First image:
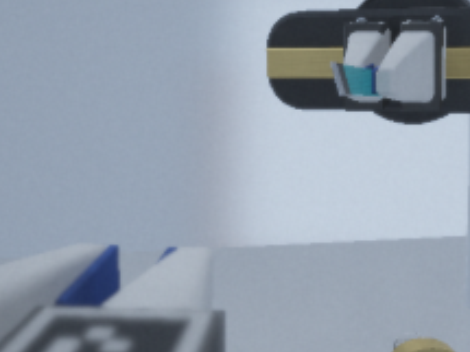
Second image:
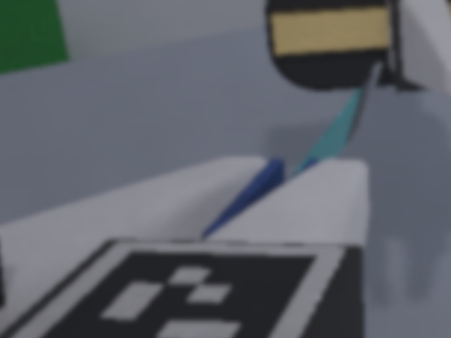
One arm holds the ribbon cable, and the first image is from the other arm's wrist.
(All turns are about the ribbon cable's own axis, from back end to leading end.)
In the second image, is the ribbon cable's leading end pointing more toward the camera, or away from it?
away
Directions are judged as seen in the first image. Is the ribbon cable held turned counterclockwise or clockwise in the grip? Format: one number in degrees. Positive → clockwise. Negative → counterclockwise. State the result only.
-18
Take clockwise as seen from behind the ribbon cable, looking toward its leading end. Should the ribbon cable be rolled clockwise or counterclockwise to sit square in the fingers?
counterclockwise
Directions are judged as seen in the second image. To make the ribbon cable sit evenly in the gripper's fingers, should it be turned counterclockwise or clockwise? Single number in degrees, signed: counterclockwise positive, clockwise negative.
18
